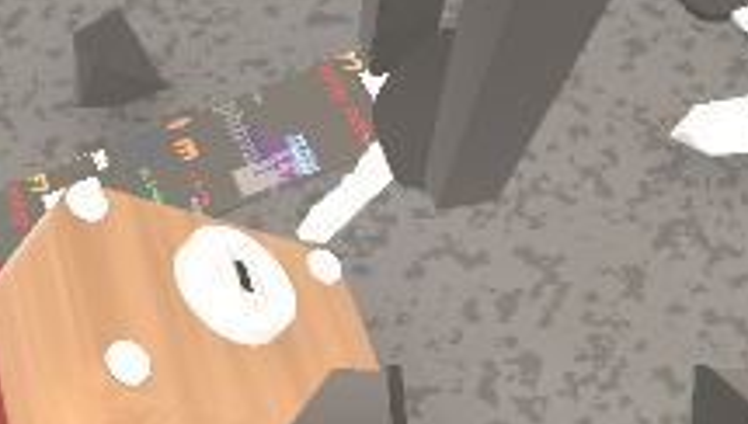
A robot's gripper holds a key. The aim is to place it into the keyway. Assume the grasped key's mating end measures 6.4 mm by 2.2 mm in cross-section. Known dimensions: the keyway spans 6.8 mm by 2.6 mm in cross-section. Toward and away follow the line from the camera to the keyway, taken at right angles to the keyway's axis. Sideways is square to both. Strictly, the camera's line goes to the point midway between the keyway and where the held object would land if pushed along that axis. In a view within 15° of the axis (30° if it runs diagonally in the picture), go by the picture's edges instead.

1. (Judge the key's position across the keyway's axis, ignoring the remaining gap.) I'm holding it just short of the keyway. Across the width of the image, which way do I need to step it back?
To the left.

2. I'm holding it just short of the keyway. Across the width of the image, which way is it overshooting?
To the right.

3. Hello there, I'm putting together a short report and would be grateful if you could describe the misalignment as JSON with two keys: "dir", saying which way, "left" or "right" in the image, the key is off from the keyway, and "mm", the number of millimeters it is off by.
{"dir": "right", "mm": 2.8}

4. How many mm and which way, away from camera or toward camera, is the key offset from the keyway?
3.3 mm away from the camera.

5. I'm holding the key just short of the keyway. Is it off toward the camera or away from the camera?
It's off away from the camera.
